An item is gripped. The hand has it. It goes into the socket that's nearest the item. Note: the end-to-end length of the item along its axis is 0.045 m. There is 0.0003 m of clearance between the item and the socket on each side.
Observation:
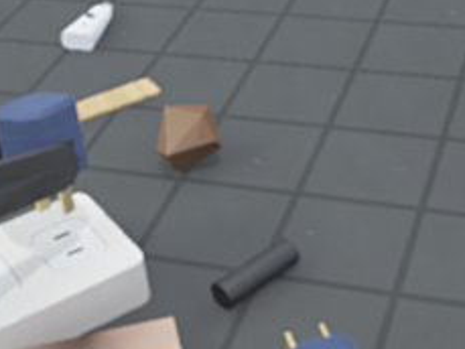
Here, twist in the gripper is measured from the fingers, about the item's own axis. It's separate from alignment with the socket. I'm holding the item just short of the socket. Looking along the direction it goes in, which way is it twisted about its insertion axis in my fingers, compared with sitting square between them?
Counterclockwise

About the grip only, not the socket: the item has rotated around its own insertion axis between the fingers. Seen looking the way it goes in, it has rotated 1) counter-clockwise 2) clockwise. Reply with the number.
1

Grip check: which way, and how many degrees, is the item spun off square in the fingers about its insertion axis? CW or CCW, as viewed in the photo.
CCW 14.8°

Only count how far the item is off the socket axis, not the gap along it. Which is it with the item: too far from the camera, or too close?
Too far from the camera, 2.5 mm.

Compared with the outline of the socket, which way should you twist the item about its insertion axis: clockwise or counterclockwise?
Twist it clockwise.

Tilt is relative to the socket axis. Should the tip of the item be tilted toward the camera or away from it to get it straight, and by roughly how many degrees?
Away from the camera, 14.6°

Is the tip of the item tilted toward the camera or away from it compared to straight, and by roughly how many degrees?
Toward the camera, 14.6°
